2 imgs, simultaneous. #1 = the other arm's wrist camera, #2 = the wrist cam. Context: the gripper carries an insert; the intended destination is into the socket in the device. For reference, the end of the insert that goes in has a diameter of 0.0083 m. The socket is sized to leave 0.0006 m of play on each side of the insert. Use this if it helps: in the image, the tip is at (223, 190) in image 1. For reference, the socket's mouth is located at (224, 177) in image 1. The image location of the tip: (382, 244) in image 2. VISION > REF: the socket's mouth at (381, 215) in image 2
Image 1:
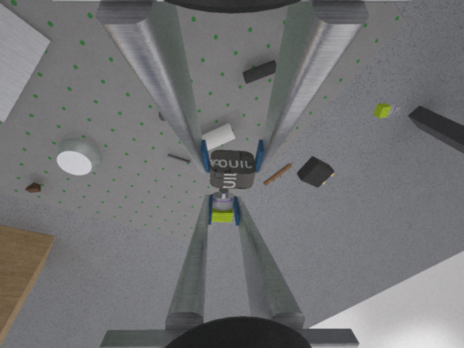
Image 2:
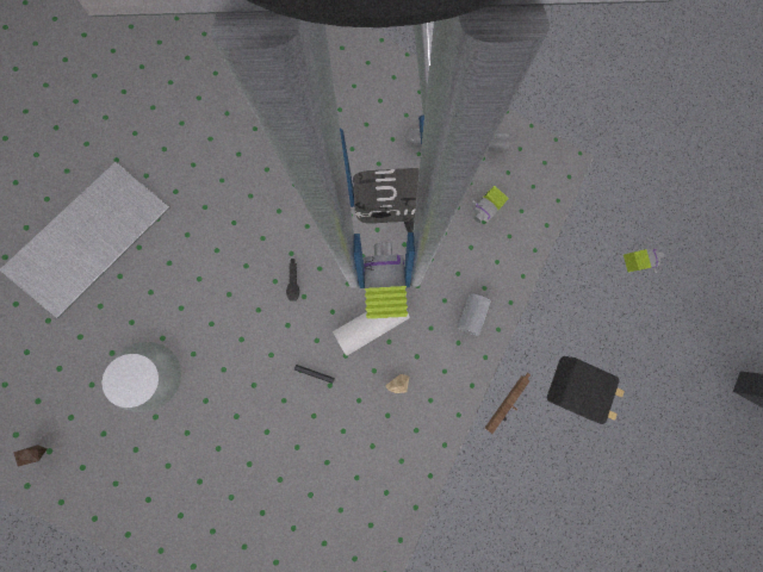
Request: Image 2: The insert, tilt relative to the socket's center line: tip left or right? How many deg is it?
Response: 0 degrees
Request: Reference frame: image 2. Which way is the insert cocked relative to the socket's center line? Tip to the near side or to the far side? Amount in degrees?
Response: near side, 1 degree
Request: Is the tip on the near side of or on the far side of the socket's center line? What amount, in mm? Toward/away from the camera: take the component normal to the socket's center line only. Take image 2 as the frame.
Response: 0 mm
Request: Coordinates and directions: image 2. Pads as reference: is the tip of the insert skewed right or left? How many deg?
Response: left, 2 degrees
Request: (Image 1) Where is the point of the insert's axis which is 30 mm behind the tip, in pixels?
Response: (221, 213)
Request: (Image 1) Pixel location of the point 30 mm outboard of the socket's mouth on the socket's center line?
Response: (222, 203)
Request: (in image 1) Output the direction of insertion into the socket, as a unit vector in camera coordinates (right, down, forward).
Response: [0.08, -0.77, -0.63]
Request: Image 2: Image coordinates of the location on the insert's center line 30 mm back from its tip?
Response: (386, 308)
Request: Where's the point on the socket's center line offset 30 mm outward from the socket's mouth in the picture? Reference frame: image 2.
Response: (384, 278)
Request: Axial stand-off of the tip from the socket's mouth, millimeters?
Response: 14 mm
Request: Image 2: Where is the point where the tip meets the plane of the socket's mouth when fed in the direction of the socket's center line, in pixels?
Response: (381, 215)
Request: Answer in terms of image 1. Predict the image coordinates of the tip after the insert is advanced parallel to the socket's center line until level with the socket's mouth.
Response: (224, 177)
